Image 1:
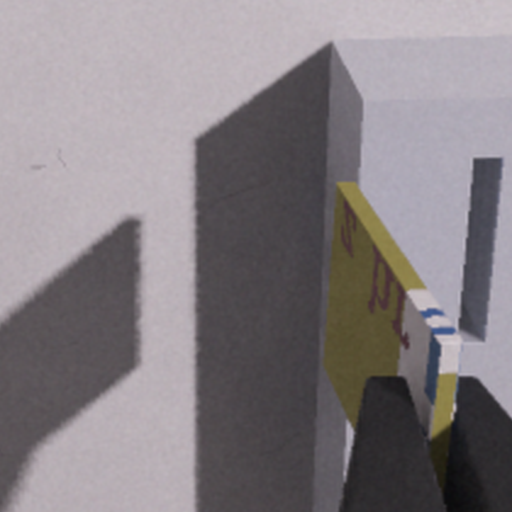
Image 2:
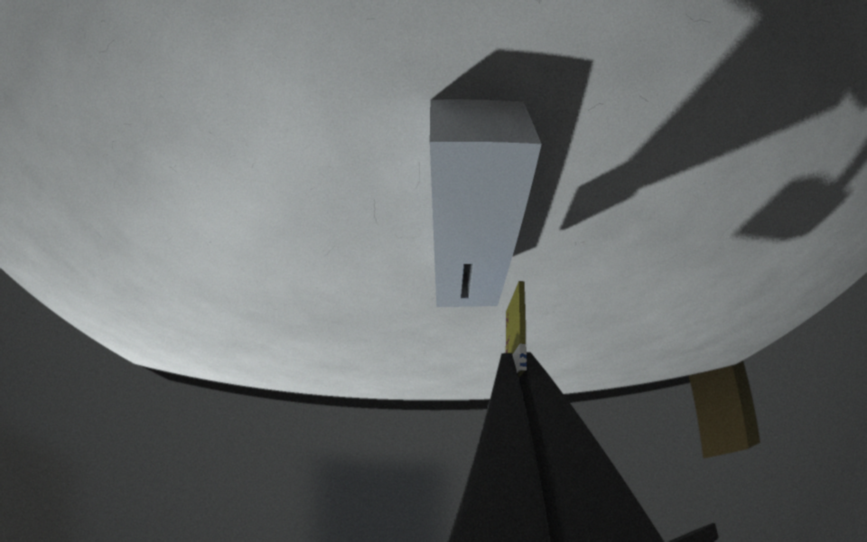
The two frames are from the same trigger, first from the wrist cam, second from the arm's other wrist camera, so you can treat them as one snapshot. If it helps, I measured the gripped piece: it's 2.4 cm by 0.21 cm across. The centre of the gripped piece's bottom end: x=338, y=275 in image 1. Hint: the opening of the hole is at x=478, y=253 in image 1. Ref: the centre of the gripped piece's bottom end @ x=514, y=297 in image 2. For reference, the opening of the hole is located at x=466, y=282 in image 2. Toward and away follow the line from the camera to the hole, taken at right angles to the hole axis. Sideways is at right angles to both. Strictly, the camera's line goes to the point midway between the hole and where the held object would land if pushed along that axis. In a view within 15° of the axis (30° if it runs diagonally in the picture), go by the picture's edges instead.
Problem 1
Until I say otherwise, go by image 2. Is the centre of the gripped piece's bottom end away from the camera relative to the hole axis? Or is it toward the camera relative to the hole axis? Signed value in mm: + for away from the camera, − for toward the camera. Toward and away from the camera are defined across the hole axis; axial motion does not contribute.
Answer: 4

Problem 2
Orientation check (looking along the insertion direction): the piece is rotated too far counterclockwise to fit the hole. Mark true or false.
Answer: False

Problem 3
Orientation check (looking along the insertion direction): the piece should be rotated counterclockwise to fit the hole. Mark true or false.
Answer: True

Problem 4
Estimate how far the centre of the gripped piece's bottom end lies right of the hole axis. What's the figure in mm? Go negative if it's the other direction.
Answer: 18

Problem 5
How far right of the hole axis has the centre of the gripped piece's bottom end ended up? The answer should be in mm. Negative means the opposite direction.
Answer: 18

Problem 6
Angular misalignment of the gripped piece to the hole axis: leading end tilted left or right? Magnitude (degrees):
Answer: Right, 6.0 degrees
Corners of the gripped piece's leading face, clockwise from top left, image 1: x=335, y=181, x=354, y=180, x=339, y=363, x=322, y=364
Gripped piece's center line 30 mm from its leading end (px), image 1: x=430, y=442
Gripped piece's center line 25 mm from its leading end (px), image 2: x=514, y=360
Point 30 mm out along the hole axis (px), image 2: x=470, y=358
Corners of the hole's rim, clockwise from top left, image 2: x=464, y=264, x=473, y=263, x=468, y=298, x=460, y=298
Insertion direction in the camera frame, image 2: [0.00, -0.84, 0.54]
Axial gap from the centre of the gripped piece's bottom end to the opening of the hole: 6 mm
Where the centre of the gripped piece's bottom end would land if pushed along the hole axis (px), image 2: x=512, y=283
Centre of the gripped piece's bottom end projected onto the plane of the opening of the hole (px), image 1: x=329, y=249
